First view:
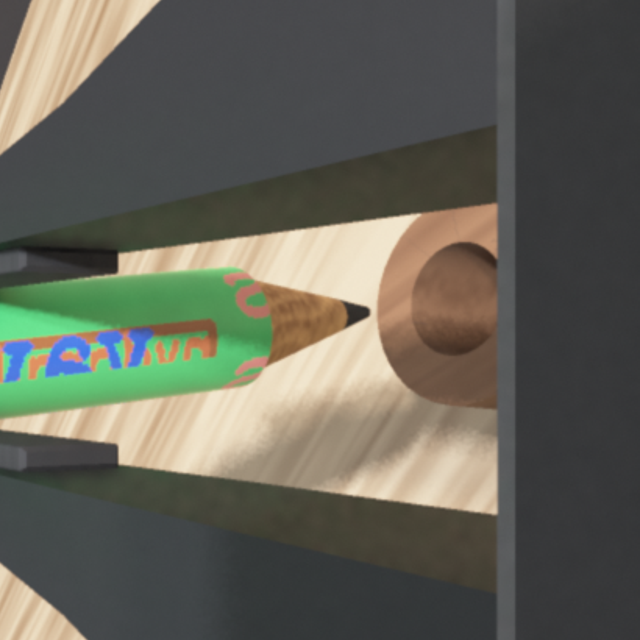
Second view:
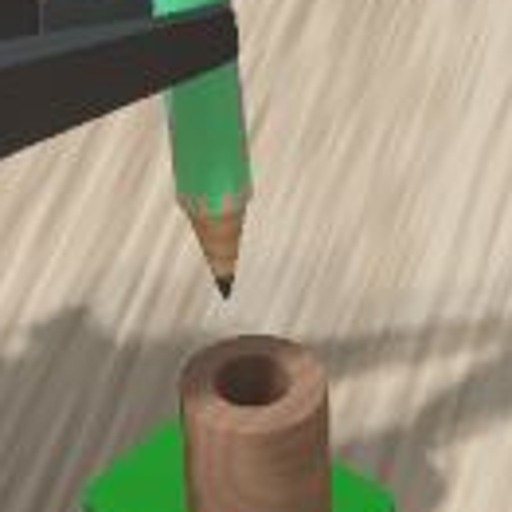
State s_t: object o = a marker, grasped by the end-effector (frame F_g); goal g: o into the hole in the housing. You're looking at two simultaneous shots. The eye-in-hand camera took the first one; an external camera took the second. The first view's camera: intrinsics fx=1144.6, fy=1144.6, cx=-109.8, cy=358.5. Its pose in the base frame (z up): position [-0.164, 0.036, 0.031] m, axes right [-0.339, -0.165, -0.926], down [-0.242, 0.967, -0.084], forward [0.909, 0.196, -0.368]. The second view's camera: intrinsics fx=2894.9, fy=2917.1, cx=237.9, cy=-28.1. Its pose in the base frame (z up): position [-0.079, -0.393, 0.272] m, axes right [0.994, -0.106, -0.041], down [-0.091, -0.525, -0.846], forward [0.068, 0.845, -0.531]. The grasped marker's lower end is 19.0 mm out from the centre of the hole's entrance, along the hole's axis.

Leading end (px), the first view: (366, 312)
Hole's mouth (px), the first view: (456, 298)
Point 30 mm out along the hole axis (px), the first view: (283, 274)
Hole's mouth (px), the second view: (253, 381)
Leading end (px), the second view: (226, 297)
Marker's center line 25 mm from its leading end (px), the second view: (213, 181)
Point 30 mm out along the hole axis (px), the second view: (247, 259)
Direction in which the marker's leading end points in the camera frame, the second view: [0.10, 0.92, 0.37]
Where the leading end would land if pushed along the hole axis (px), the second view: (230, 373)
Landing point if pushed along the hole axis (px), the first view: (474, 325)

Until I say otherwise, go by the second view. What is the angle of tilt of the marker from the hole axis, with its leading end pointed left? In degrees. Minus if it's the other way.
-3

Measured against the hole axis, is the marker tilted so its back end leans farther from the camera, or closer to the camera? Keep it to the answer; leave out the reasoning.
Farther

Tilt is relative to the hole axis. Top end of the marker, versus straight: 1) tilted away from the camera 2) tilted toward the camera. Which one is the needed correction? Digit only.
2

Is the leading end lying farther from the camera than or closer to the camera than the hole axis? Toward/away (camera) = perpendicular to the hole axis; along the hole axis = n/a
Farther

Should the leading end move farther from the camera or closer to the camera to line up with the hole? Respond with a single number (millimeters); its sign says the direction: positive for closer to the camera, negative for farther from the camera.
2.6
